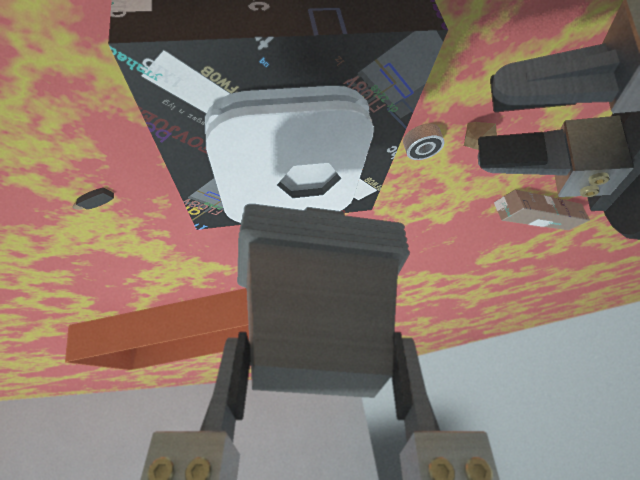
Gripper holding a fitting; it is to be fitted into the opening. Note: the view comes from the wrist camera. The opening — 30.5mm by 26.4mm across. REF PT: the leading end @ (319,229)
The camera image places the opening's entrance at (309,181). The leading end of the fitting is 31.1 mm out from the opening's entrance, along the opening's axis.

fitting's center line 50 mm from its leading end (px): (319,349)
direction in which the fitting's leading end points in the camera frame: [0.00, -0.75, 0.67]
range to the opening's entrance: 17.4 cm
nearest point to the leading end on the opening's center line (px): (321,242)
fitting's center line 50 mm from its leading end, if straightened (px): (344,360)
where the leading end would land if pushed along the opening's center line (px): (307,165)

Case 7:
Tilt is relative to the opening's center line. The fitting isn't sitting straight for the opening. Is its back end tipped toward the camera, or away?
Toward

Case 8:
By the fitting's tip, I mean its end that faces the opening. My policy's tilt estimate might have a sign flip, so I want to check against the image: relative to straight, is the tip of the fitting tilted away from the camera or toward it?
The tip is tilted away from the camera.

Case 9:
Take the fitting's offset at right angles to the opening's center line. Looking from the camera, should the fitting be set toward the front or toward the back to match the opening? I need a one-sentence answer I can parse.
It should be set toward the back.

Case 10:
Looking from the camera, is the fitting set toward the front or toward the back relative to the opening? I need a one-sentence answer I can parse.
It is set toward the front.

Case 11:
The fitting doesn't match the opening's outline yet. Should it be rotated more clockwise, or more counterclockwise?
It should be rotated more counterclockwise.

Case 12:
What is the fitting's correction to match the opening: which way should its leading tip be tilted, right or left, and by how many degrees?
Left, 8 degrees

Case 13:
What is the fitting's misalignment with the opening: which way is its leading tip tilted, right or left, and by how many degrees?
Right, 8 degrees
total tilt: 20 degrees
